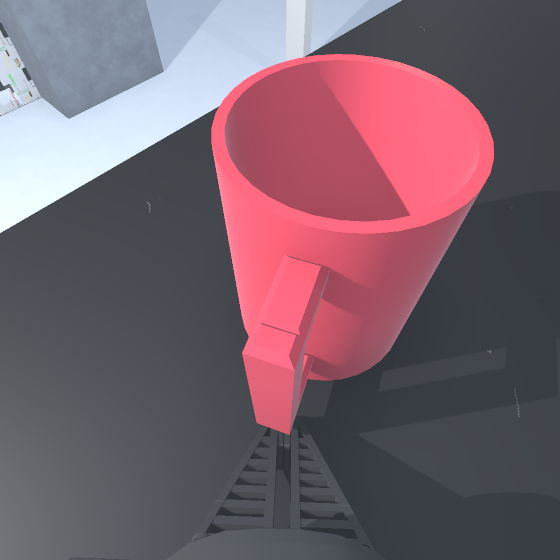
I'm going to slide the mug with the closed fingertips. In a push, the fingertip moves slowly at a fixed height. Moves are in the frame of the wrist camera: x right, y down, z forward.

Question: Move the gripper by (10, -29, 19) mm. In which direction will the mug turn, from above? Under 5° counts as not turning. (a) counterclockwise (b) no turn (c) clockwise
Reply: b

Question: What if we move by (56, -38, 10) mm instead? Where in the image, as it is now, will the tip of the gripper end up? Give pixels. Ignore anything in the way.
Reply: (420, 324)
